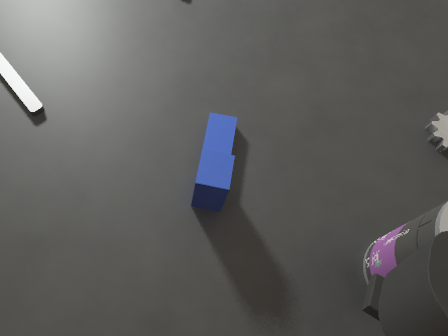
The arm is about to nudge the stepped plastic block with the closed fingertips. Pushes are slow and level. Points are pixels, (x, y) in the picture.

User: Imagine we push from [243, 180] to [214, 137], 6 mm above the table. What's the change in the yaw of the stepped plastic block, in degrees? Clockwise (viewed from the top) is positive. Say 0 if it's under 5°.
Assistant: -28
